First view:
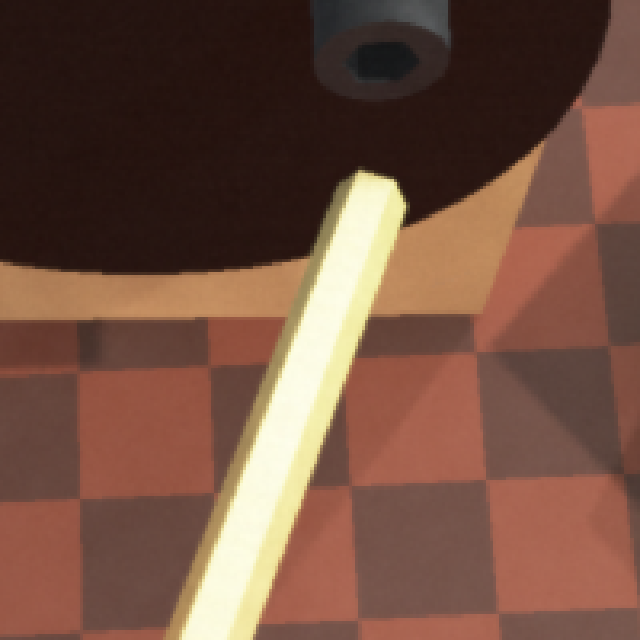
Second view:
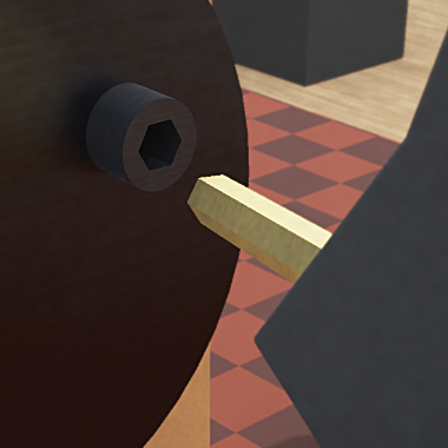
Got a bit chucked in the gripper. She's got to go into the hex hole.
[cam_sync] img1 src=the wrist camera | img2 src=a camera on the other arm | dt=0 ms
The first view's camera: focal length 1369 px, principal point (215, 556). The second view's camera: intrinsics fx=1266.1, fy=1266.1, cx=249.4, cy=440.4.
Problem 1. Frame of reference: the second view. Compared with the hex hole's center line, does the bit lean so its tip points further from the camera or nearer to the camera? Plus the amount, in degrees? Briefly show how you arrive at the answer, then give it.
If it were straight, the bit would be seen about 45° from end-on
It's seen about 24° from end-on
Its back end leans 45 - 24 = 21° nearer to the camera, so its tip points further from the camera
Final answer: Further, 21°

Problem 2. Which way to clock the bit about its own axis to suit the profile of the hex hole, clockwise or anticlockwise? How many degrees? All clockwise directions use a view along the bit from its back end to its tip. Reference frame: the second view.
Anticlockwise, 2°

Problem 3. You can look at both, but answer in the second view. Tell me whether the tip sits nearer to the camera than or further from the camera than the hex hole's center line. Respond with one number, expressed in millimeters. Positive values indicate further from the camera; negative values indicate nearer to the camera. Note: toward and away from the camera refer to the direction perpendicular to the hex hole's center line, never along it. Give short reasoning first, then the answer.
The second view: tip at (210, 198), hex hole at (160, 145)
The first view: tip at (373, 192), hex hole at (381, 62)
Let g be the gap along the axis, d the offset away from the second view's camera, and s the offset downward in the second view
s ≈ 3.1 mm
In the second view it looks 7.6 mm out along the axis: 0.67 g + 0.74 d - 0.01 s = 7.6
In the first view it looks -1.0 mm across the axis (right is positive): 0.8 d - 0.61 s = -1.0
Solving: g = 10.2 mm, d = 1.1 mm
Final answer: 1.1
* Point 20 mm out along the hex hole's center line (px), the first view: (388, 283)
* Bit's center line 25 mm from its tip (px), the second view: (300, 252)
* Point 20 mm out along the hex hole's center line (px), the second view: (273, 195)
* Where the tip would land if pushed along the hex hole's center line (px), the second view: (156, 172)
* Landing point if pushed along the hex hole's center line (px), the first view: (370, 85)

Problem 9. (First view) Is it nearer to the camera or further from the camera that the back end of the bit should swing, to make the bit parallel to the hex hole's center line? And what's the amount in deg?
Further, 11°
